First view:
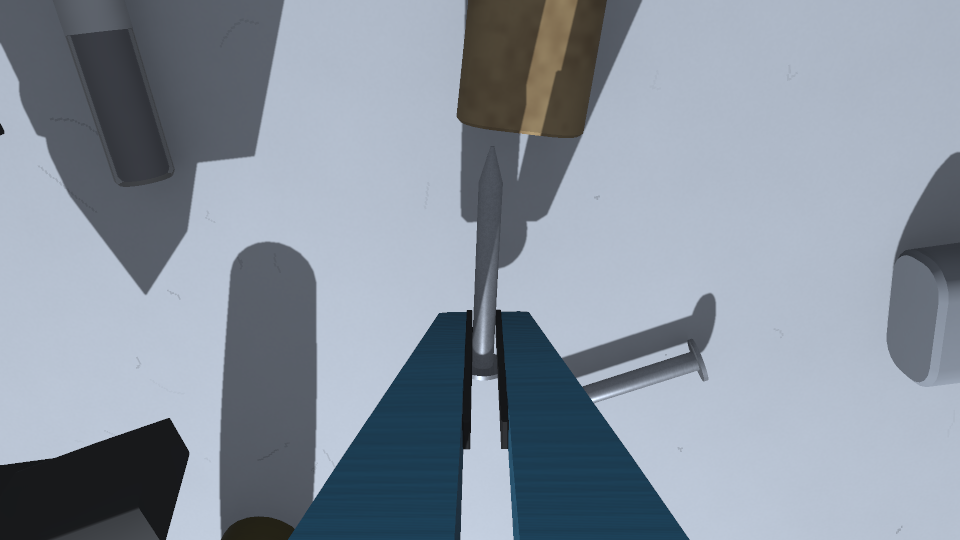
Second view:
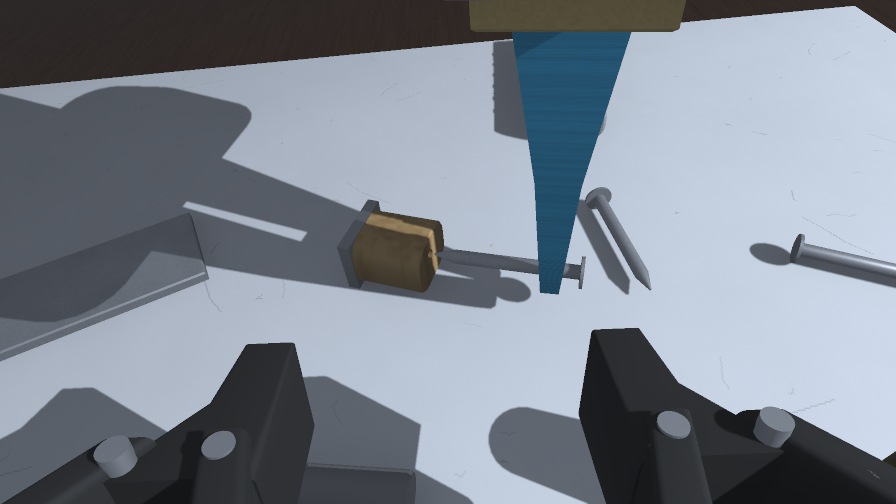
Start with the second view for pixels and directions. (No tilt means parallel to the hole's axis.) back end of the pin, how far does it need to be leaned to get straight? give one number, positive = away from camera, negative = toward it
-3°

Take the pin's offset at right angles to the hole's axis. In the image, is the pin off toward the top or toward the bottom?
Top

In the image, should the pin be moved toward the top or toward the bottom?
Bottom

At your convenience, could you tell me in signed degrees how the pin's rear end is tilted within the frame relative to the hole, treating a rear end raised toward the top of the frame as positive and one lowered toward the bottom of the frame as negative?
+3°

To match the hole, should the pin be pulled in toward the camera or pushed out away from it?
Pushed out

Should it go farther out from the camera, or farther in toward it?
Farther out from the camera, 6 mm.
